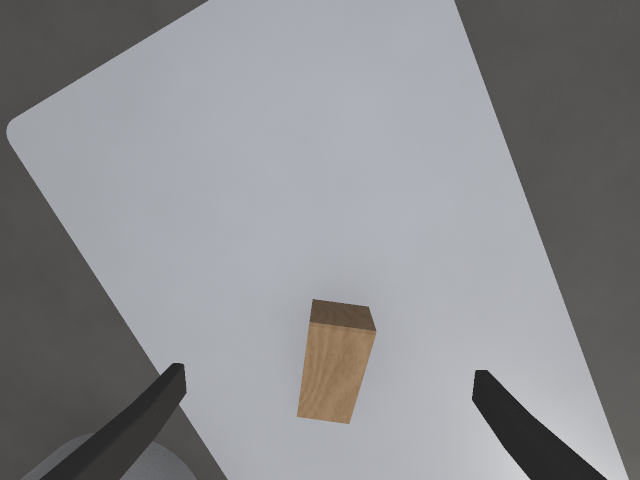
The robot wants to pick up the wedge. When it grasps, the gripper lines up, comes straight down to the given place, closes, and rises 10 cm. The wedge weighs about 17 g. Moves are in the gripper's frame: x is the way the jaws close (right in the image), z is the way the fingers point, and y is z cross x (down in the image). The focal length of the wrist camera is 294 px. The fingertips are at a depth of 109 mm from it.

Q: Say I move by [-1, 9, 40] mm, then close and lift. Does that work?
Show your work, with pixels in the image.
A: Open fingertips: [222, 342] and [431, 347]
Their height above the table: 5 mm
Way in: clear.
The fingers overlap it by 17 mm from their tips.
Width at the pads: 29 mm
Once gripped, the pads press on it head-on.
Weight: about 17 g
Center of mass: [334, 356], 4 mm horizontally from the middle of where it's gripped
The pads can hold that.
Answer: Yes
